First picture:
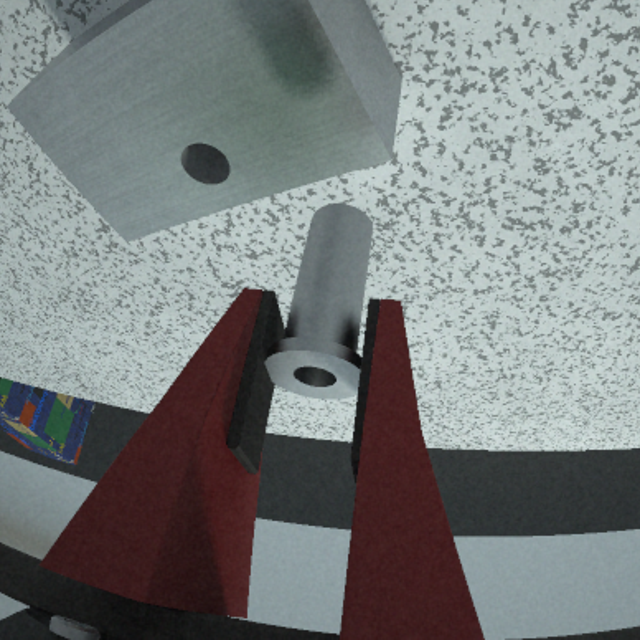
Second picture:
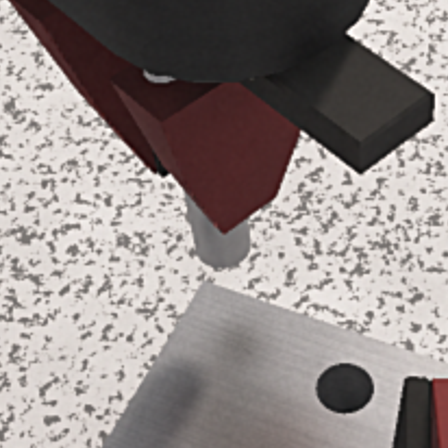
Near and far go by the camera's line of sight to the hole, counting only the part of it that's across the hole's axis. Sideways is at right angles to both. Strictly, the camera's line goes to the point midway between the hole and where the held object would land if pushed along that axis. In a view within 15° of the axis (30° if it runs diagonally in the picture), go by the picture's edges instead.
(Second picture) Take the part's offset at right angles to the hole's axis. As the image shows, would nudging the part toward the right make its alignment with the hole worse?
No

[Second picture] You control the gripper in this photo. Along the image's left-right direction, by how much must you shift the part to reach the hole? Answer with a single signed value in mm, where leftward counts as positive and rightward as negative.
-20 mm

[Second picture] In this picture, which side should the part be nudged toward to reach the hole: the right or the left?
It should be nudged toward the right.

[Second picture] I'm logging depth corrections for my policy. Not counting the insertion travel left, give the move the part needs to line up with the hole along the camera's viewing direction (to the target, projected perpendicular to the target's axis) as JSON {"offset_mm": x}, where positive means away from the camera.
{"offset_mm": -25}

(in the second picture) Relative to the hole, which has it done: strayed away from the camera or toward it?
away

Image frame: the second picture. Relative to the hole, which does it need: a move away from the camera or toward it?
toward
